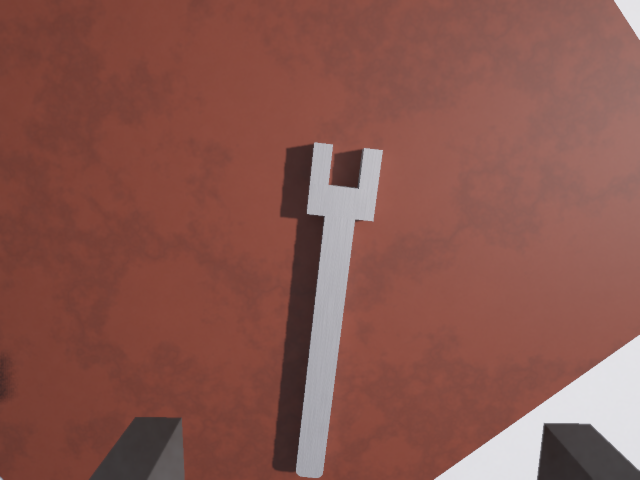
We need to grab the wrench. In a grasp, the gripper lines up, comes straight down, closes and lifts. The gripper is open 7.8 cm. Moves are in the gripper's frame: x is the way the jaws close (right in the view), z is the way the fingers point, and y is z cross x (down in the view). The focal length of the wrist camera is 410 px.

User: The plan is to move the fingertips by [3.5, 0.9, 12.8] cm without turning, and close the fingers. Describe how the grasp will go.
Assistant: A finger hits the wrench on the way in.
